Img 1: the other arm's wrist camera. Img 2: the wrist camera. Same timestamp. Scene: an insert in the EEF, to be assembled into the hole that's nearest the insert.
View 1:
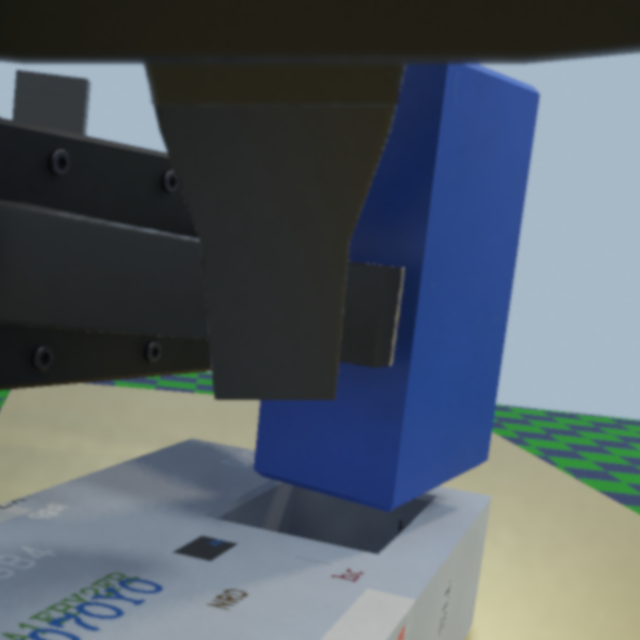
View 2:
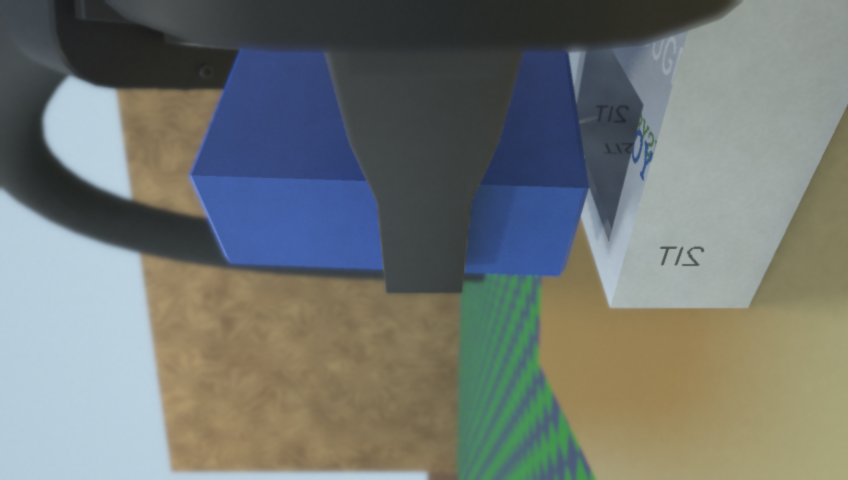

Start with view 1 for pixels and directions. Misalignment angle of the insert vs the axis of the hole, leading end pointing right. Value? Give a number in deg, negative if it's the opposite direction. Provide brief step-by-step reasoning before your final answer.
Leading end at (376, 471)
50 mm back along its center line: (411, 188)
If it were straight, that would be at (414, 188)
The difference has a component of 3.8 px left
At about 5.91 px/mm, that's 3.8 / 5.91 = 0.6 mm
Its back end leans asin(0.6 / 50) = 1° that way, so its leading end points right
Answer: 1
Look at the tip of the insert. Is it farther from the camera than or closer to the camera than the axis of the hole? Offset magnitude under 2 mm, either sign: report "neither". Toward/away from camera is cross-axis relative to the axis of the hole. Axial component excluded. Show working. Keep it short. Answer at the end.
View 1: leading end at (376, 471), hole at (330, 505)
View 2: leading end at (567, 158), hole at (597, 118)
Let g be the gap along the axis, d the offset away from view 1's camera, and s the offset to the right in view 1
s ≈ 7.3 mm
In view 1 it looks 7.1 mm out along the axis: 0.97 g + 0.25 d - 0.01 s = 7.1
In view 2 it looks 5.6 mm out along the axis: 0.96 g - 0.26 d + 0.07 s = 5.6
Solving: g = 6.4 mm, d = 4.0 mm
Answer: Farther
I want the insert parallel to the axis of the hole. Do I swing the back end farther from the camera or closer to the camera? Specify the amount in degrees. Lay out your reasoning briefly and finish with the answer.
If it were straight, the insert would be seen about 78° from end-on
It's seen about 74° from end-on
Its back end leans 78 - 74 = 4° closer to the camera, so its leading end points farther from the camera
Answer: 4° farther
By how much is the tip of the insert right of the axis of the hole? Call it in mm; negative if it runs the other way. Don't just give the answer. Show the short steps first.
Leading end at (376, 471), hole at (330, 505)
Gap along the axis ≈ 6.3 mm
Pushed straight in, it lands at (372, 505)
Its miss has a component of 41.1 px right
Scale that way ≈ 5.65 px/mm
Offset = 41.1 / 5.65 = 7.3 mm
Answer: 7.3
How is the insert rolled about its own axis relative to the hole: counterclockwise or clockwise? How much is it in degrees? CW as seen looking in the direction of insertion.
12° clockwise
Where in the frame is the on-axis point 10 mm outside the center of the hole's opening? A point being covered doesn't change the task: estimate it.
(337, 450)
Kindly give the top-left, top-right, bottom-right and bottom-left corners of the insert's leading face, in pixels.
(262, 476), (367, 439), (478, 465), (387, 512)
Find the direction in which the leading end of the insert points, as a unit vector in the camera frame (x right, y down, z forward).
[-0.10, 0.98, 0.19]
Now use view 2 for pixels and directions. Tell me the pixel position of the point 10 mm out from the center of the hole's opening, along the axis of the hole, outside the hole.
(549, 118)
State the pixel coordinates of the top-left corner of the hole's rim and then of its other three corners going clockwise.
(587, 14), (640, 107), (608, 235), (568, 125)
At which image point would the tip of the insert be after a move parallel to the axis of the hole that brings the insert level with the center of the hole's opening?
(598, 158)
